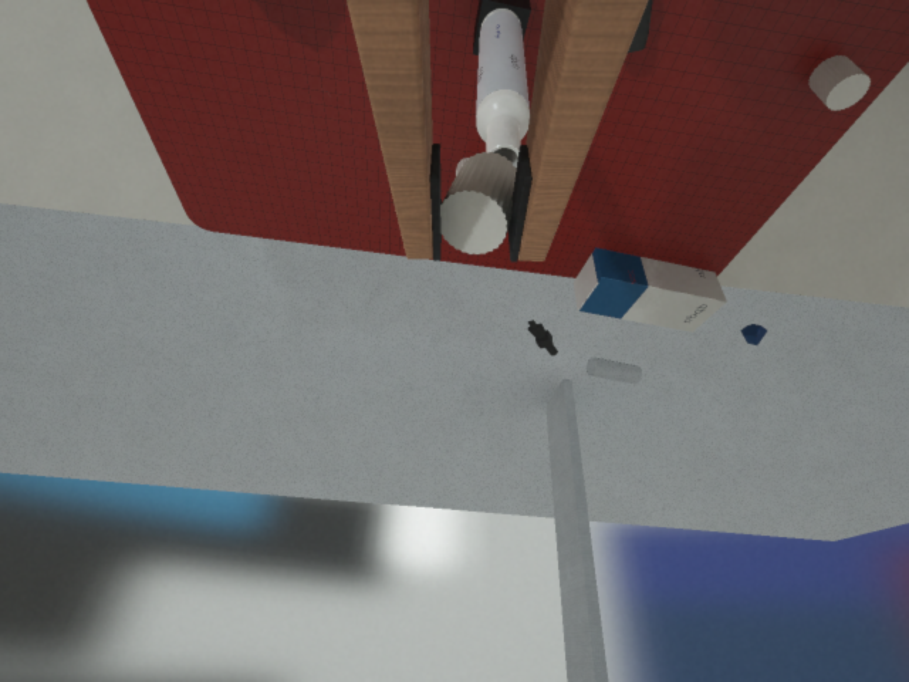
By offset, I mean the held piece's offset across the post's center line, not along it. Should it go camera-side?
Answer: No.
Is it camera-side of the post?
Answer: Yes.
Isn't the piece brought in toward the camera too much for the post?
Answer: Yes
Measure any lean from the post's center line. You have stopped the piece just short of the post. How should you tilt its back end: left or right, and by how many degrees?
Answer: Right, 11°
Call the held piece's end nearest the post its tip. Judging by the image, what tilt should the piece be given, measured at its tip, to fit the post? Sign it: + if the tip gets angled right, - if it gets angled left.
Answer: -11°
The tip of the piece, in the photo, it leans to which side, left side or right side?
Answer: right
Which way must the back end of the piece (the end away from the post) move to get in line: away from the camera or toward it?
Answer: Away from the camera
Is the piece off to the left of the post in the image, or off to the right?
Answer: It's off to the left.
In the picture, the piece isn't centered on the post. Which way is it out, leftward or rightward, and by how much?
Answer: Leftward, 4.5 mm
